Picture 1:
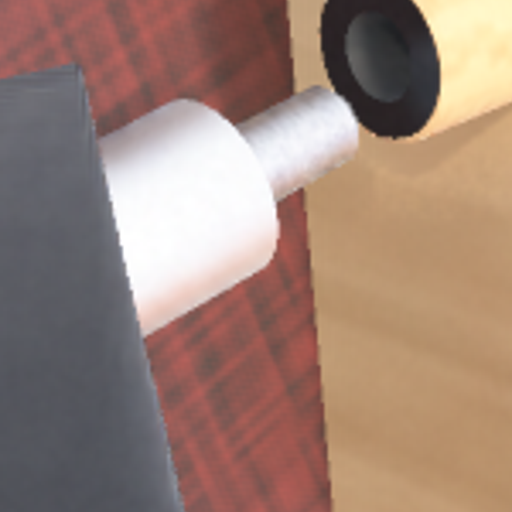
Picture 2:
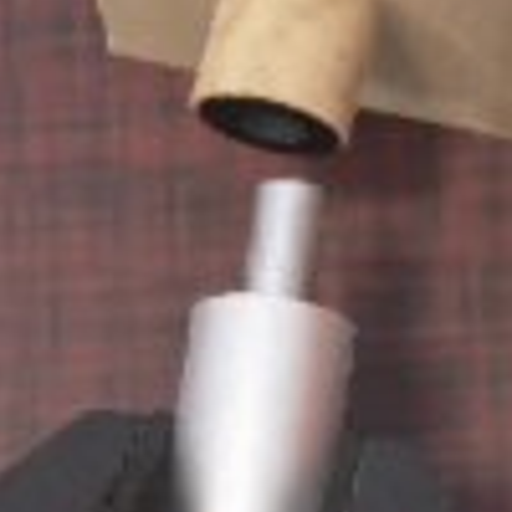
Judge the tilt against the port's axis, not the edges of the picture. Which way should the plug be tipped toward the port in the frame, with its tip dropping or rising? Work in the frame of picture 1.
dropping
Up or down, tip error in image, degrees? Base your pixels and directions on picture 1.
Up 6°
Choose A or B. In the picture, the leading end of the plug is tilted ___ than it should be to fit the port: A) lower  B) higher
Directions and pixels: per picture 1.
B
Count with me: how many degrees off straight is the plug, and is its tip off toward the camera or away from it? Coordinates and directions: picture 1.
3 degrees, toward the camera.
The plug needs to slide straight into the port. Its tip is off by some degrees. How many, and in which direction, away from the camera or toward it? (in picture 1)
3 degrees, toward the camera.
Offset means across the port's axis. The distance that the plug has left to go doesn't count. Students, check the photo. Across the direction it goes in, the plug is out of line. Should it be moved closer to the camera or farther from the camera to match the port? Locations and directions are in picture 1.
Closer
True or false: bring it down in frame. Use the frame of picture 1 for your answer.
False
